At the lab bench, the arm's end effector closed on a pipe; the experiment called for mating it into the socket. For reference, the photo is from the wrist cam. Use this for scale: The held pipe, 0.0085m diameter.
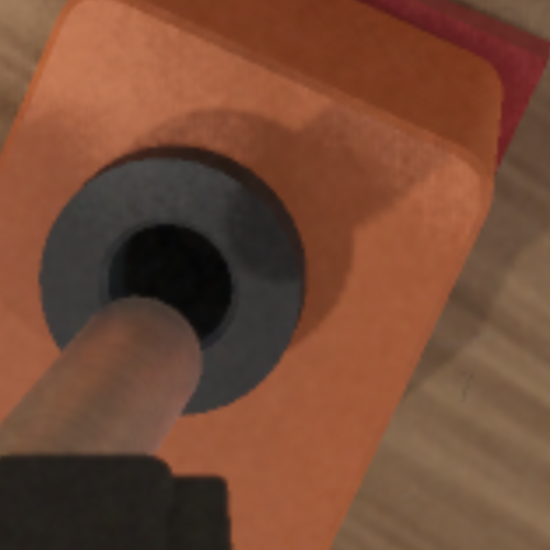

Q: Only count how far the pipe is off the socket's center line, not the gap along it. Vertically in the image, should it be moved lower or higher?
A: Higher
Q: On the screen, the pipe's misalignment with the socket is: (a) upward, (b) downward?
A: (b) downward
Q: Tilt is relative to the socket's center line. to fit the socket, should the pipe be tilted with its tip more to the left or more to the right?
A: left
